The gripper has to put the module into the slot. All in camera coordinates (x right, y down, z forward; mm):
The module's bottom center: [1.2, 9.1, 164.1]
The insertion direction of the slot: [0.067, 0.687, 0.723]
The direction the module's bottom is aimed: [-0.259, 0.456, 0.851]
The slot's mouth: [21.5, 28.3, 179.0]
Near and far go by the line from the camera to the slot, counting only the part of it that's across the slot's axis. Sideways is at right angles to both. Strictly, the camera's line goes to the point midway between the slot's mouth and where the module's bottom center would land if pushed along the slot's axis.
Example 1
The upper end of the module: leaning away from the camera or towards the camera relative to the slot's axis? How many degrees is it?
Towards, 15°

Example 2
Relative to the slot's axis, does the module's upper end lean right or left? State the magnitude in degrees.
Right, 19°

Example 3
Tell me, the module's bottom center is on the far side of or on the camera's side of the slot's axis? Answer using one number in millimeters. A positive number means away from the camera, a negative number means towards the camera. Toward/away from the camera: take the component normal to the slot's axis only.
3.3

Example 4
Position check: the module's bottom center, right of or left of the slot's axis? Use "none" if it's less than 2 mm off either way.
Left
